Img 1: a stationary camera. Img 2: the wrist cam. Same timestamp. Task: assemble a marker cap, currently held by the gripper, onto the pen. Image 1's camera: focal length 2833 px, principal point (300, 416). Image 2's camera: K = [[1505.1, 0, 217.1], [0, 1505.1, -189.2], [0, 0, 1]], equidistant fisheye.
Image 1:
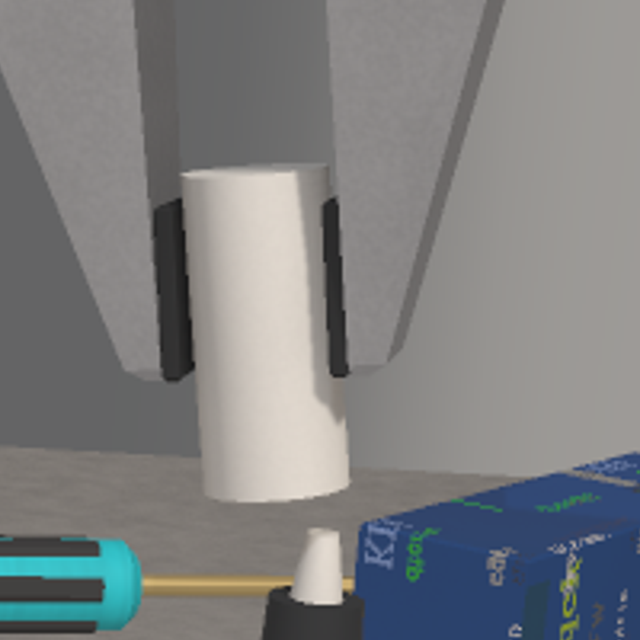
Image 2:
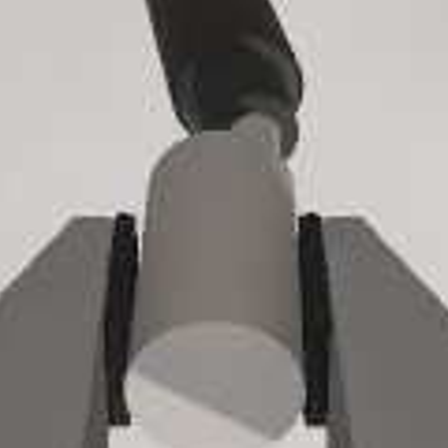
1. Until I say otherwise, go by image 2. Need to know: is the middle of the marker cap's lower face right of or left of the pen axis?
Left
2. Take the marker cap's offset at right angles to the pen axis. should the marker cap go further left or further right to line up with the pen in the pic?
further right
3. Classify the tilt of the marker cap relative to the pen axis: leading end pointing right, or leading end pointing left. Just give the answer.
Right
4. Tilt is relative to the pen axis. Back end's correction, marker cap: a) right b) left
a
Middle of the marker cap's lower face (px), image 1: (277, 490)
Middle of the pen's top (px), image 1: (323, 532)
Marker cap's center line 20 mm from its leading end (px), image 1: (264, 305)
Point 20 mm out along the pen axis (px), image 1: (341, 349)
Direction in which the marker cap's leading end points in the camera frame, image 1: [0.07, 0.99, 0.15]
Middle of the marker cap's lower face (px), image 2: (221, 192)
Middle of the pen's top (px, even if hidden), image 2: (265, 167)
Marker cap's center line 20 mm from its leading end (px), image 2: (218, 299)
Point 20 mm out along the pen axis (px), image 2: (300, 266)
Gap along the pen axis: 4.0 mm
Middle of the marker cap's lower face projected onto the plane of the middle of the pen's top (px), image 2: (216, 174)
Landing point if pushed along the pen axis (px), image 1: (273, 526)
